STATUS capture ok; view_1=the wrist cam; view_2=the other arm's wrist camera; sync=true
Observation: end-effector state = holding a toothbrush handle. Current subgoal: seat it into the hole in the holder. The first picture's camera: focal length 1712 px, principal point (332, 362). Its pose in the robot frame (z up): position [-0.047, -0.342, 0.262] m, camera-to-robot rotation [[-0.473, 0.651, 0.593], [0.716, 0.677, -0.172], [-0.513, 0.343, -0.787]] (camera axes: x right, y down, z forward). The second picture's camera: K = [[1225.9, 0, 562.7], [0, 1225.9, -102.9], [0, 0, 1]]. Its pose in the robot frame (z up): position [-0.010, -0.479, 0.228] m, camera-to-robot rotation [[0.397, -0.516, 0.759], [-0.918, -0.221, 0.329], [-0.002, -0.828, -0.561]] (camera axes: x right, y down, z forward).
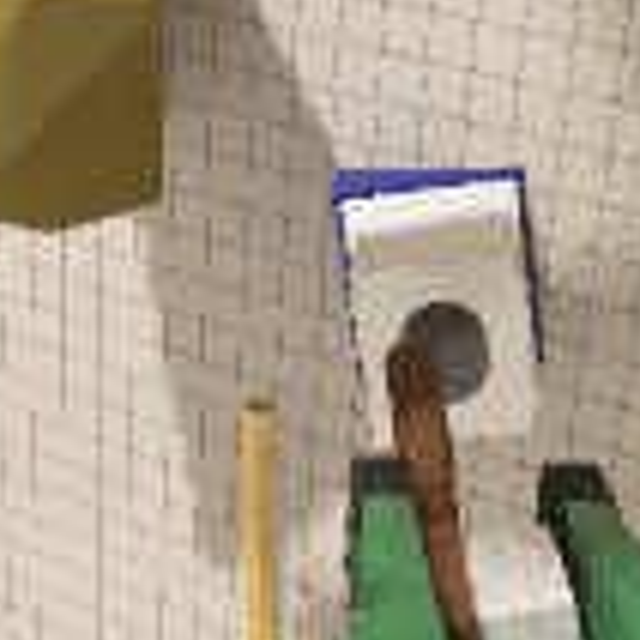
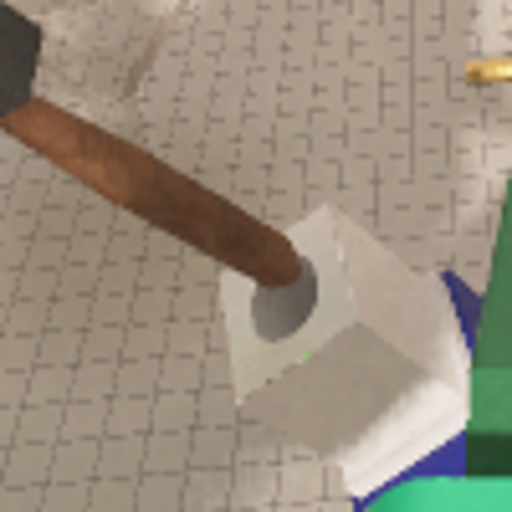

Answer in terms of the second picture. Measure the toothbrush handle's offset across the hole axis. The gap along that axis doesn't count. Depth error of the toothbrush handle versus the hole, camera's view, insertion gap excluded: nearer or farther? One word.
nearer
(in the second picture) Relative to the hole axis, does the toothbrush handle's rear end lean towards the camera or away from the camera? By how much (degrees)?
1.7 deg towards
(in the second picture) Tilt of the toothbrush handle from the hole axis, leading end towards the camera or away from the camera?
Away
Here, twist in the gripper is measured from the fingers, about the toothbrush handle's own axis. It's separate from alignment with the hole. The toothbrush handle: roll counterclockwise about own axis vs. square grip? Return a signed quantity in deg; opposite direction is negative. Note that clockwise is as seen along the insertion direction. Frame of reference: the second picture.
11.3
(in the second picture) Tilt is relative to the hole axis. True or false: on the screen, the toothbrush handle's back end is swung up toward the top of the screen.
False
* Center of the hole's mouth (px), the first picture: (444, 353)
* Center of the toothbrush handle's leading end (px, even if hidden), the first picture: (409, 366)
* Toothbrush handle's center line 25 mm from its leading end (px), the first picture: (417, 412)
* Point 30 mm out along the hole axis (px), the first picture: (447, 423)
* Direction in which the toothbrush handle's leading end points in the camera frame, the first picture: [0.00, -0.26, 0.97]
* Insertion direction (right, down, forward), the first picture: [0.04, -0.32, 0.94]
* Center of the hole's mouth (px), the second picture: (284, 297)
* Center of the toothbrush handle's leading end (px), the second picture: (290, 269)
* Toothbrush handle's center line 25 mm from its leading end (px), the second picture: (194, 214)
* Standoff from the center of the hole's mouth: 5.7 mm
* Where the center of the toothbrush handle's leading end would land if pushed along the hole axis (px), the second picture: (309, 283)
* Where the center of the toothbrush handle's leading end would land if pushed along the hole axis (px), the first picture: (409, 354)
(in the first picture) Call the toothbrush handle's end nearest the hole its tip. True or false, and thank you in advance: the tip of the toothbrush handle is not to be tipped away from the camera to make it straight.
True
